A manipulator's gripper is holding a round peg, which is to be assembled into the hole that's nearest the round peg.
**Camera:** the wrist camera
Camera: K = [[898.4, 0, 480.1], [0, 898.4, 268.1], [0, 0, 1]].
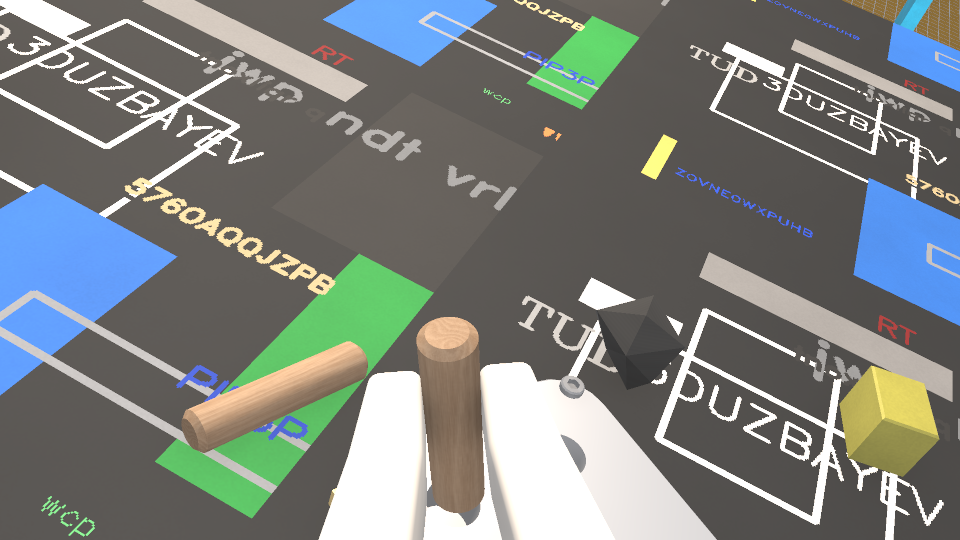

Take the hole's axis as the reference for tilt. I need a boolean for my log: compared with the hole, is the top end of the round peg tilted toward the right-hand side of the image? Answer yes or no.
no
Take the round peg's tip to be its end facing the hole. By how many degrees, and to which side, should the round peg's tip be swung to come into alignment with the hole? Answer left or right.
16 degrees, left
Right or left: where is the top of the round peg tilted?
left
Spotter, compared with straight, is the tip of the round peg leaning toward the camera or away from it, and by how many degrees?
Away from the camera, 6°
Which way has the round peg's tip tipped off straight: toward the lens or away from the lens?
Away from the lens, by 6°.
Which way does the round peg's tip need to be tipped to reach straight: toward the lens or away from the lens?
Toward the lens, by 6°.
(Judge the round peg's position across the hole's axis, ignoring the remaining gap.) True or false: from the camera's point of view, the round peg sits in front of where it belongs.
True
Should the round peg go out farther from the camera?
Yes
